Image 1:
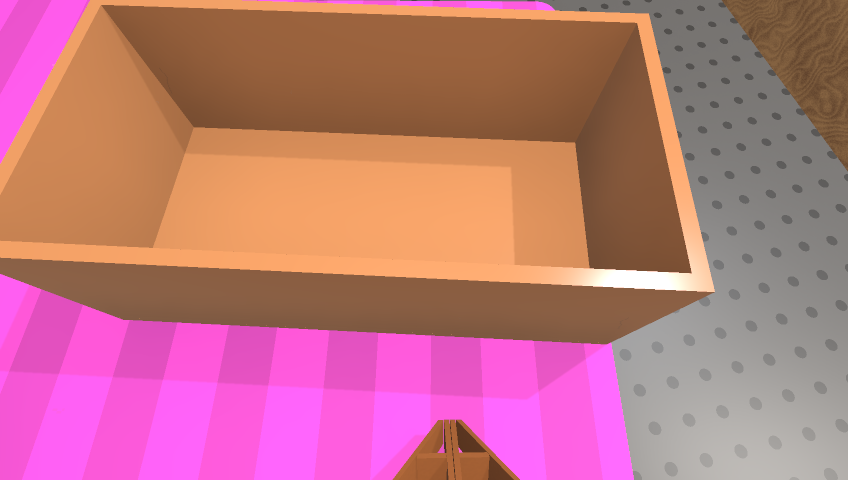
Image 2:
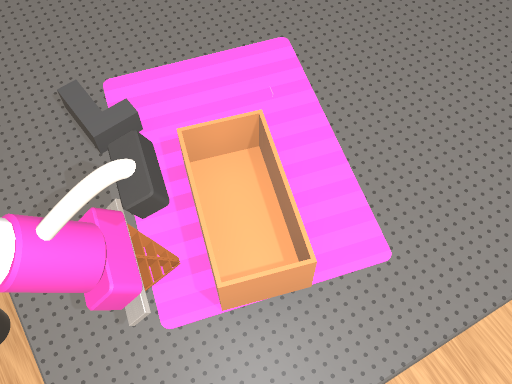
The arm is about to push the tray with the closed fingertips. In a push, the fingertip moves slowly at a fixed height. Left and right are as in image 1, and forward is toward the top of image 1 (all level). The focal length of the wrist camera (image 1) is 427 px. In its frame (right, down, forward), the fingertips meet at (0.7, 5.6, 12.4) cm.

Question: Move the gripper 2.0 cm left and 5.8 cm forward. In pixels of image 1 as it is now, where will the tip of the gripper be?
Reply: (389, 248)

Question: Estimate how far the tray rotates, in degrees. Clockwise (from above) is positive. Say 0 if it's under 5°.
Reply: 0
